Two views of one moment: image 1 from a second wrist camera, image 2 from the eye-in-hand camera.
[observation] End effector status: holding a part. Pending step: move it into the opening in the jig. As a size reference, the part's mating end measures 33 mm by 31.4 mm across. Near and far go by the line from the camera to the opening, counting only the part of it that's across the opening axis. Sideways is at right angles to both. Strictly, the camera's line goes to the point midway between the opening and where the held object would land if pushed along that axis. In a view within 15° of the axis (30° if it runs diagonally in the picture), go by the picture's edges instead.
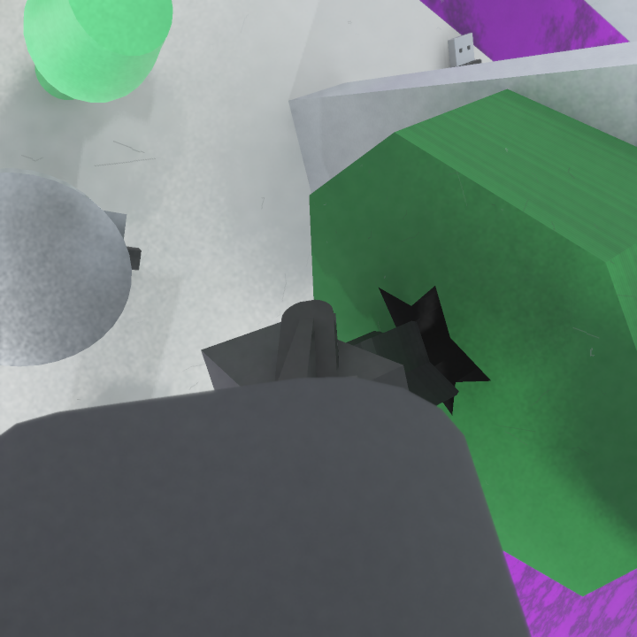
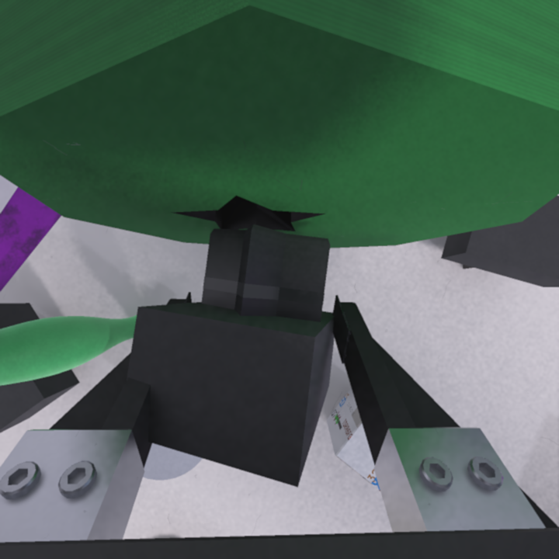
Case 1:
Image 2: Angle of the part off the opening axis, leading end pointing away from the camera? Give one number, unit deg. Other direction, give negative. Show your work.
If it were straight, the part would be seen about 80° from end-on
It's seen about 82° from end-on
Its back end leans 82 - 80 = 2° farther from the camera, so its leading end points closer to the camera
Final answer: -2

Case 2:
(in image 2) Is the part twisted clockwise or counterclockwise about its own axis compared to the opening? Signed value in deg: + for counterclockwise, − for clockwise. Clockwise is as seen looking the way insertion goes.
+12
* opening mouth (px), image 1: (426, 346)
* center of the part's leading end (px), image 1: (415, 373)
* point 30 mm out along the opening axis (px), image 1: (332, 403)
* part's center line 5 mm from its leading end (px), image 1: (400, 380)
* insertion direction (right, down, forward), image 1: [0.83, -0.43, 0.35]
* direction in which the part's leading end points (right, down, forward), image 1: [0.86, -0.33, 0.38]
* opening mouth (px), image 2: (251, 219)
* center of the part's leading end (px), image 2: (273, 236)
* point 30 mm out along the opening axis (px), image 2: (248, 327)
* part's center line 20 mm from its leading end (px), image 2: (264, 307)
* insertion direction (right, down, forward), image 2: [0.02, -1.00, 0.04]
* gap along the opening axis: 4.8 mm
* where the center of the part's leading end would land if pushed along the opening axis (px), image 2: (273, 219)
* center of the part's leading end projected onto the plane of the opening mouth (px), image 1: (428, 365)

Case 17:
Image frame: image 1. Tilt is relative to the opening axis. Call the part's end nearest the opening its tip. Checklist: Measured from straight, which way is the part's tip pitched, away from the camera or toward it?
The tip is pitched 3° away from the camera.

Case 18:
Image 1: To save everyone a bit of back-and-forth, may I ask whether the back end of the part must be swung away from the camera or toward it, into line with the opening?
Away
